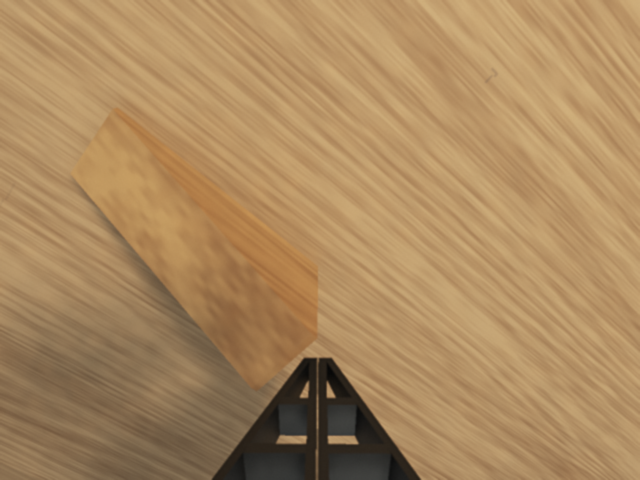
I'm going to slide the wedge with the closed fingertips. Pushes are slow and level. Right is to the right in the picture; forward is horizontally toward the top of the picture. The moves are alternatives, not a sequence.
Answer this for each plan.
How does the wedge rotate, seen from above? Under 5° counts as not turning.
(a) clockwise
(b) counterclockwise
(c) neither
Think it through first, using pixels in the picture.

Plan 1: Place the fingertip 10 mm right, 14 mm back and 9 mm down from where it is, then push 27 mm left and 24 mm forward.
Center of mass: (222, 260)
Path: (349, 379) to (259, 316)
The line of the push goes through the center of mass.
That leaves almost no lever to turn it.
Answer: c

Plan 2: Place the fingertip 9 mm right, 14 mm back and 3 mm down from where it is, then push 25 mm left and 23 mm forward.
Center of mass: (222, 260)
Path: (349, 394) to (261, 333)
The line of the push goes through the center of mass.
That leaves almost no lever to turn it.
Answer: c
